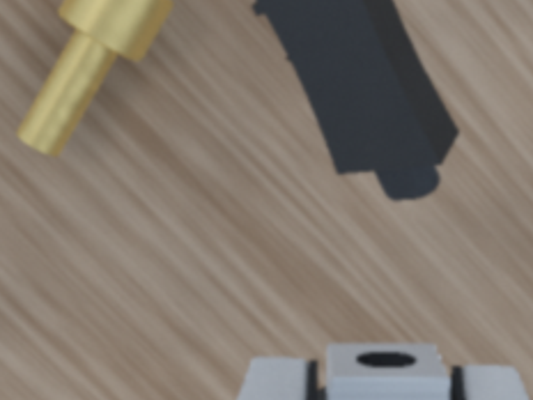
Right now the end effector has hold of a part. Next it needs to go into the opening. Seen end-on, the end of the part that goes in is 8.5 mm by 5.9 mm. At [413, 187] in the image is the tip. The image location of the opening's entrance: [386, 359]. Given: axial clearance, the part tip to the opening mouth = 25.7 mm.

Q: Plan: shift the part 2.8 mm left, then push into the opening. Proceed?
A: No. Tilt the part's back end 23.6° right and 22.3° to the far side, pivoting on its tip. Roll it 33.8° counterclockwise, as seen from its back end. Then make that move, and slide it straight in.
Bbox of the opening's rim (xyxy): [355, 351, 416, 367]
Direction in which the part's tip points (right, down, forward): [0.38, 0.75, 0.55]
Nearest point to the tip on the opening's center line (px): [393, 186]
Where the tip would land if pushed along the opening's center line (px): [405, 360]
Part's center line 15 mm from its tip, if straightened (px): [418, 78]
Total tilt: 32.0°
